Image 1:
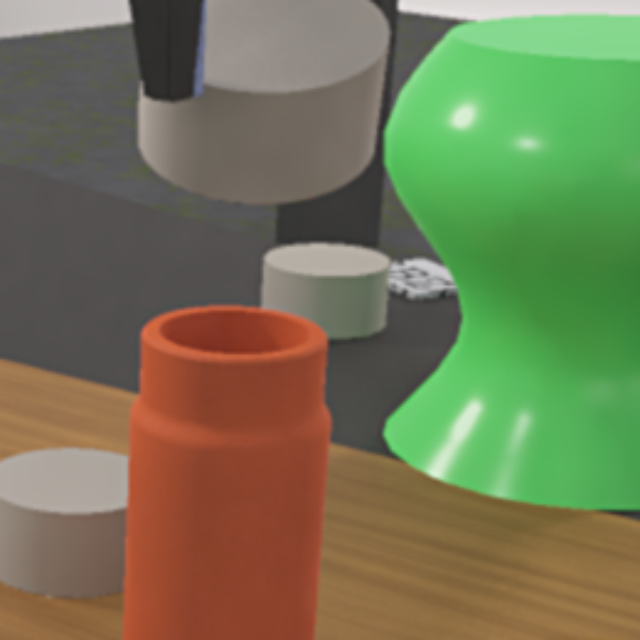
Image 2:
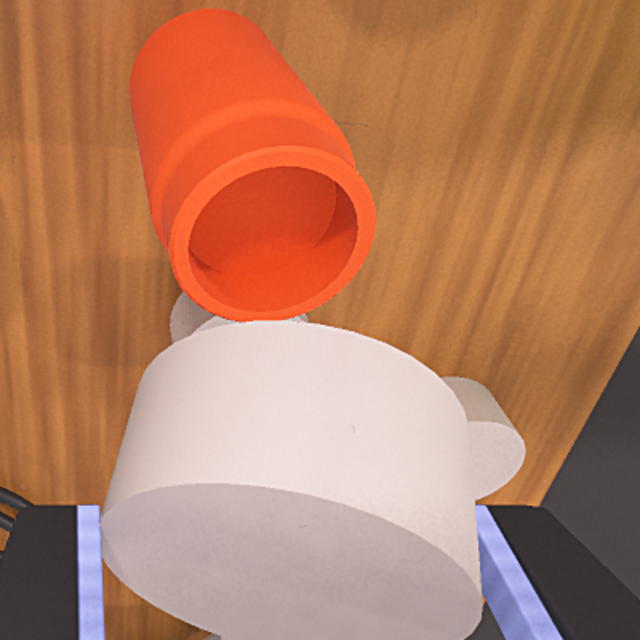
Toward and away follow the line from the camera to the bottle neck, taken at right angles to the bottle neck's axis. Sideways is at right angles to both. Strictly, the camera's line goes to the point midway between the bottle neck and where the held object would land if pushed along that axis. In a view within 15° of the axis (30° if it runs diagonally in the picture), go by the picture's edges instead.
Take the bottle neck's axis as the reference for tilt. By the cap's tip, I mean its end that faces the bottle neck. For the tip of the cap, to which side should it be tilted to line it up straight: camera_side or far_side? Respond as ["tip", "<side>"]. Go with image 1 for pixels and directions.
["tip", "camera_side"]
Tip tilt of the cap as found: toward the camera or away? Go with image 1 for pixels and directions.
As found, the tip is tilted 21° away from the camera.
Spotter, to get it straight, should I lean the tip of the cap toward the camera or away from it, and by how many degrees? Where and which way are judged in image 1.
Toward the camera, 21°
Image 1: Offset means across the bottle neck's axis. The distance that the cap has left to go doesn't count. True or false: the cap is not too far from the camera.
True
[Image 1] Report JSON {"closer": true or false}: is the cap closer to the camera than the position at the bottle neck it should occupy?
{"closer": true}
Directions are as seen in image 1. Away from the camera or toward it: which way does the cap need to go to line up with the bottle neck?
away
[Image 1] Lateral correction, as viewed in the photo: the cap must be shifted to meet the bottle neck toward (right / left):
Left
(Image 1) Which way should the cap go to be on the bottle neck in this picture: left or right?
left
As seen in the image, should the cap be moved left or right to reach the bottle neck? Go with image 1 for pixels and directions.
Left
